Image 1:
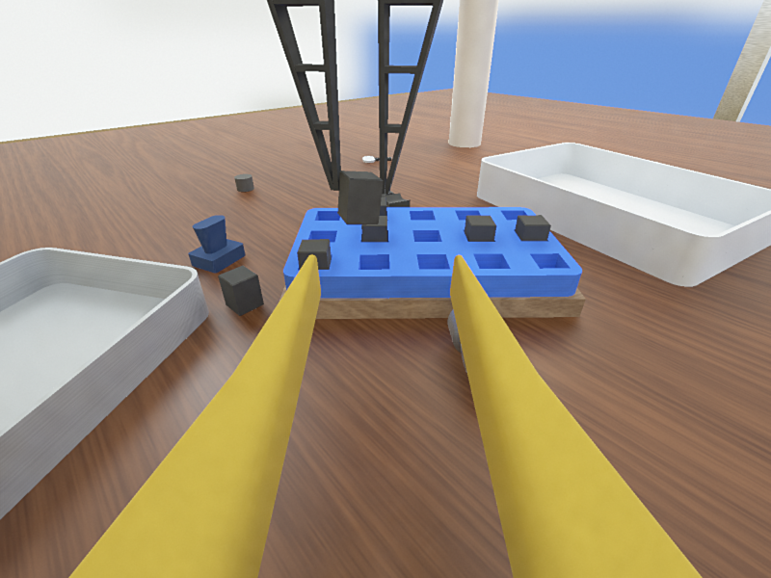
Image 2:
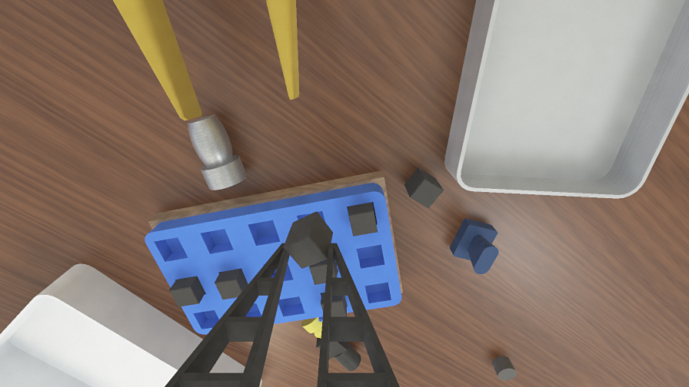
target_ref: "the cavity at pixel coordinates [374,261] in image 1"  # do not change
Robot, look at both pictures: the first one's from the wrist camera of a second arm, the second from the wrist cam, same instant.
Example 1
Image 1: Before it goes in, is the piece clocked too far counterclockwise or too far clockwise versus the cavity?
counterclockwise
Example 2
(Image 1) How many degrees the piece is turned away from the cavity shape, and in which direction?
20° counterclockwise
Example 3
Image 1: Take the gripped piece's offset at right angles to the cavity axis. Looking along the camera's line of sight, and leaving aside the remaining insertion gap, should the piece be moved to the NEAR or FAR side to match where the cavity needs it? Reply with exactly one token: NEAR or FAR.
FAR
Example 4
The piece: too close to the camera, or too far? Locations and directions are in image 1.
Too close
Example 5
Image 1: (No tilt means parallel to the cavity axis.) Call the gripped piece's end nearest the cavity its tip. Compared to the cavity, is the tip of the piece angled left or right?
Left.
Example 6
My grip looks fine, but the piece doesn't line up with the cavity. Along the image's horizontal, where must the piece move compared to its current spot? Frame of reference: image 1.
To the right of it.
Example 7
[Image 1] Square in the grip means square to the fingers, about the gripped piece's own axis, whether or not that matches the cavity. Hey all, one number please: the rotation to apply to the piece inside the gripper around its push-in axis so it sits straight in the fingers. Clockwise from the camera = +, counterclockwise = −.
31°
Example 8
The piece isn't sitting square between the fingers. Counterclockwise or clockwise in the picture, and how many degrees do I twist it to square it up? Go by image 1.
Clockwise, 31°
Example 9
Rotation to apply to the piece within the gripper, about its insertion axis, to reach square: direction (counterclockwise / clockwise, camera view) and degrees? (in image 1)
clockwise, 31°
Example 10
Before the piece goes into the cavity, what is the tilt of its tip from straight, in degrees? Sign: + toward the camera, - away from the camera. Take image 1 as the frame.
+5°
